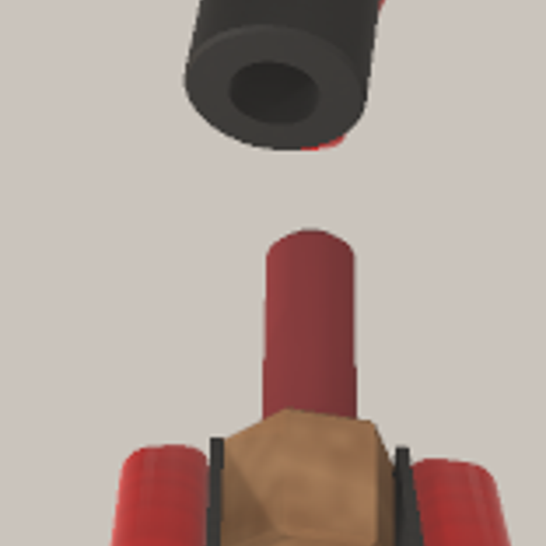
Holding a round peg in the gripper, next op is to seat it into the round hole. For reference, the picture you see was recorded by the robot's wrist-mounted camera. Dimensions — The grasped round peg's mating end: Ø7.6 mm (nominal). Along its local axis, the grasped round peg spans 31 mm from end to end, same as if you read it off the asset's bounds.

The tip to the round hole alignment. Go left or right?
left
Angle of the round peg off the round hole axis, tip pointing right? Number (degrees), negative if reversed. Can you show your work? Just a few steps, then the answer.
Tip at [310, 246]
20 mm back along its center line: [308, 448]
If it were straight, that would be at [280, 447]
The difference has a component of 28.0 px right
At about 12.58 px/mm, that's 28.0 / 12.58 = 2.2 mm
Its rear end leans asin(2.2 / 20) = 6° that way, so its tip points left
=> -6
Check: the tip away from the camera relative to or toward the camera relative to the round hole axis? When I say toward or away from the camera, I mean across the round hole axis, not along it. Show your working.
Tip at [310, 246], round hole at [274, 93]
Gap along the axis ≈ 8.1 mm
Pushed straight in, it lands at [321, 174]
Its miss has a component of 71.8 px away from the camera
Scale that way ≈ 7.44 px/mm
Offset = 71.8 / 7.44 = 9.7 mm
=> away
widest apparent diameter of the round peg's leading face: 58 px
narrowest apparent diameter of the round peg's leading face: 35 px
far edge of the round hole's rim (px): [269, 123]
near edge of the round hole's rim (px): [278, 62]
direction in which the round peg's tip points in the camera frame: [0.06, -0.84, 0.54]
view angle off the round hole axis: 49°
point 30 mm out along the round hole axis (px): [220, 397]
